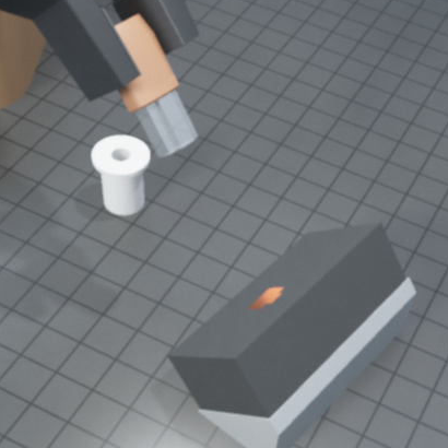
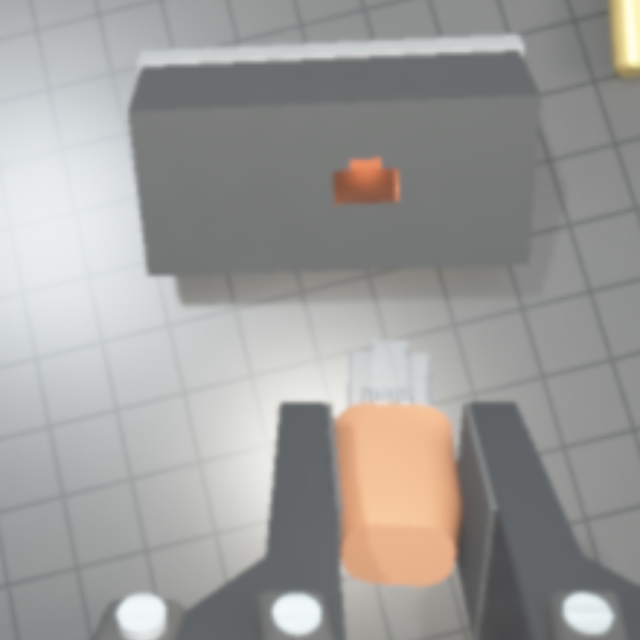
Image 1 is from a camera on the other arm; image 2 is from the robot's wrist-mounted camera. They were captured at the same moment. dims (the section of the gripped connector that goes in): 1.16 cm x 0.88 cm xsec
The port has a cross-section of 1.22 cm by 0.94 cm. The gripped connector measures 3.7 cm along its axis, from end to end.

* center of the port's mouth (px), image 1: (265, 298)
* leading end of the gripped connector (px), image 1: (178, 147)
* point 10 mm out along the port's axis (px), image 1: (251, 272)
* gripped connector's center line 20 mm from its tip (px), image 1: (146, 83)
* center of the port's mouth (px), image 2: (365, 186)
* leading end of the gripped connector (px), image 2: (387, 368)
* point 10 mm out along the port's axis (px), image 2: (368, 212)
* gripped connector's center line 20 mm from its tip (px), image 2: (392, 459)
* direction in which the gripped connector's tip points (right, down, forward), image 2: [0.07, -0.48, 0.87]
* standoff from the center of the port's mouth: 55 mm
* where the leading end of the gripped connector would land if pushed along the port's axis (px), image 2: (367, 194)
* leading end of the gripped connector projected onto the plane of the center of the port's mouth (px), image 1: (261, 299)

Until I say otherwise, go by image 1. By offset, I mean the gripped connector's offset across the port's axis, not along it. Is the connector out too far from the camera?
Yes

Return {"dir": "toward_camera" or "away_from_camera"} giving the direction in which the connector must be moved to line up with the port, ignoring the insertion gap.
{"dir": "toward_camera"}

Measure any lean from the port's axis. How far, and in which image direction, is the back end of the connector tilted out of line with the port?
2° to the right

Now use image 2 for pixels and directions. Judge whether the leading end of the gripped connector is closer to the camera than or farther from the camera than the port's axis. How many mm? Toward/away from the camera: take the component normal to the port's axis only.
2 mm farther

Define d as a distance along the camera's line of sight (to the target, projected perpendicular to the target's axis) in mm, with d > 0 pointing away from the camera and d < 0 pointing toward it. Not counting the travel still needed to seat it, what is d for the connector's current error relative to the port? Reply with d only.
2

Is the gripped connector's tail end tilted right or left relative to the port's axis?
left
